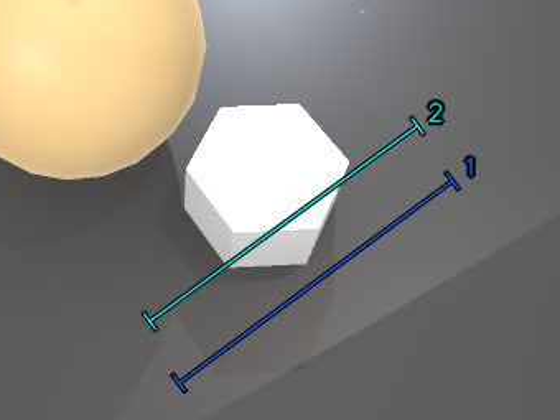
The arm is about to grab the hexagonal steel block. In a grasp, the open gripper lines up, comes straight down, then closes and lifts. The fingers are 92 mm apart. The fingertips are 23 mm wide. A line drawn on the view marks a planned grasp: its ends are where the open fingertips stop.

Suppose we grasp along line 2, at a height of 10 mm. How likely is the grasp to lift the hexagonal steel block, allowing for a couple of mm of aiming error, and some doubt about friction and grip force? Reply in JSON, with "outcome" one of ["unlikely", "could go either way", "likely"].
{"outcome": "likely"}
